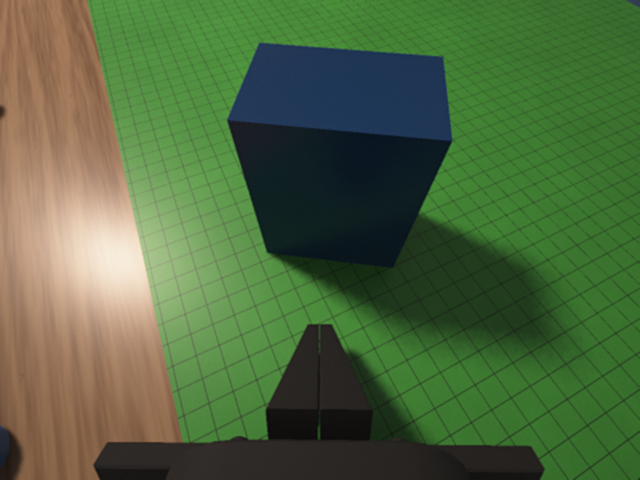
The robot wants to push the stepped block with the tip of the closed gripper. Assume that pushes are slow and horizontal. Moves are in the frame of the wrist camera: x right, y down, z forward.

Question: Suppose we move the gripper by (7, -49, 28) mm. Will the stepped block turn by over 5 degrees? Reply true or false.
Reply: false

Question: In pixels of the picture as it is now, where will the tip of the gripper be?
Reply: (334, 214)

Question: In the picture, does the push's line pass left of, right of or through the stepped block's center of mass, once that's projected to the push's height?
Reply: Through it

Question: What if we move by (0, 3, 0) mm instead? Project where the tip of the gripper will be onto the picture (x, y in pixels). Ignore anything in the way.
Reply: (319, 345)

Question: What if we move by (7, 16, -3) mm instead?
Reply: (339, 382)

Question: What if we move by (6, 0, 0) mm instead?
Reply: (335, 336)
